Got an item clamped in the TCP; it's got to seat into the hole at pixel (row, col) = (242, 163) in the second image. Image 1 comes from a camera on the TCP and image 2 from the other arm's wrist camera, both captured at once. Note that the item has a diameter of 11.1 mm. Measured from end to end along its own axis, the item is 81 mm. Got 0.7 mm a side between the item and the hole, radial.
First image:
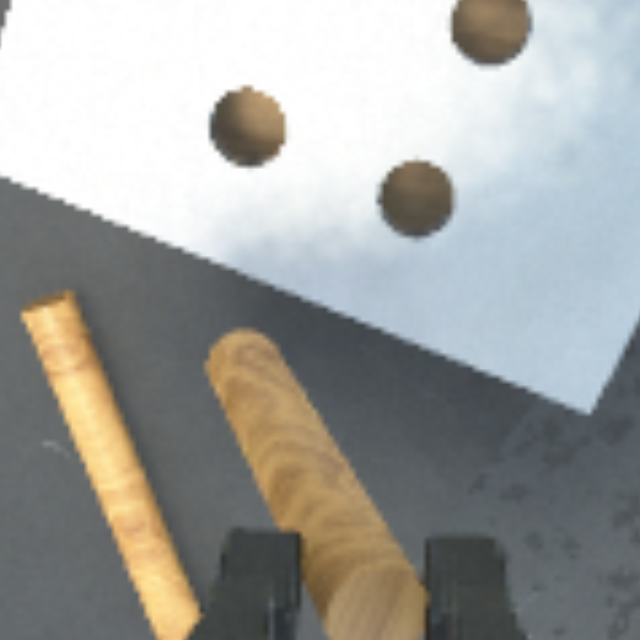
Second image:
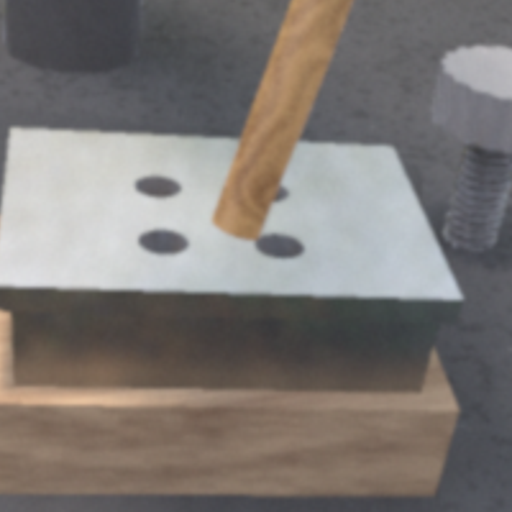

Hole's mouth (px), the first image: [247, 128]
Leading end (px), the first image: [243, 365]
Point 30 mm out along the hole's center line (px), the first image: [223, 163]
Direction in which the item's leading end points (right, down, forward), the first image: [-0.26, -0.40, 0.88]
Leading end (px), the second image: [235, 227]
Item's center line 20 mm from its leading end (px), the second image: [269, 140]
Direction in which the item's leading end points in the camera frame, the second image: [-0.34, 0.78, 0.53]
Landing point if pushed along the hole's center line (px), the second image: [226, 309]
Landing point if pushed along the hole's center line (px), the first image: [258, 325]
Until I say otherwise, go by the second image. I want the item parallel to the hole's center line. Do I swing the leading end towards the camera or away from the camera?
Away
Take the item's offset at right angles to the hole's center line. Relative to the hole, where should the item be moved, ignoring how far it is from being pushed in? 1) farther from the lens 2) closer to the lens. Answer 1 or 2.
1
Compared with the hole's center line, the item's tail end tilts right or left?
Right
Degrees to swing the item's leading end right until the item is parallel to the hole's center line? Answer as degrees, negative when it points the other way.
15
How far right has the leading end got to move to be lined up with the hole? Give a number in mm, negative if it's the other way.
-16.1
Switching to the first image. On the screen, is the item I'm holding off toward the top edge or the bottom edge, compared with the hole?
bottom
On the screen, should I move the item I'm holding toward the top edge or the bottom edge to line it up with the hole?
top
